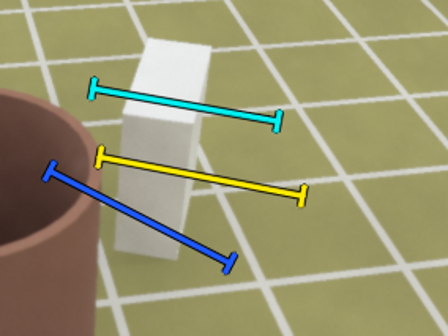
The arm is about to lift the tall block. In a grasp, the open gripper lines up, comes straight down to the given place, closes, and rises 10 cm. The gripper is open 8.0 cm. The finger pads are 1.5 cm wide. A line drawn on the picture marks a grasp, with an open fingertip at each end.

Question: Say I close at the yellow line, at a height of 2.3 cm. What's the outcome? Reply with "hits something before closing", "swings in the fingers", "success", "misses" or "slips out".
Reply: success
